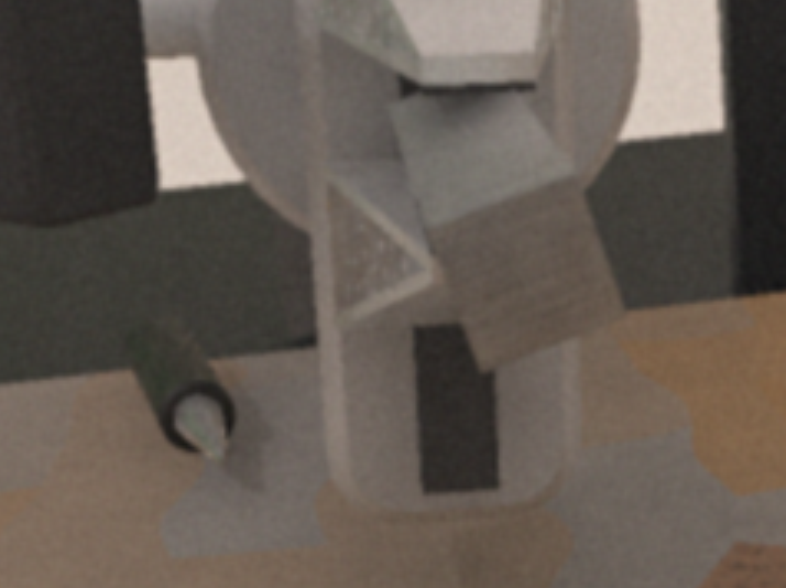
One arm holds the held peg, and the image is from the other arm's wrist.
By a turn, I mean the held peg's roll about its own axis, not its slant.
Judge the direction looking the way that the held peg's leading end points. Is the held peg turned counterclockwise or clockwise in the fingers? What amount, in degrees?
Clockwise, 18.3°
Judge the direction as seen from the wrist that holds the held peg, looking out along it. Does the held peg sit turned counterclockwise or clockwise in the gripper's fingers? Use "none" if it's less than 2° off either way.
Clockwise
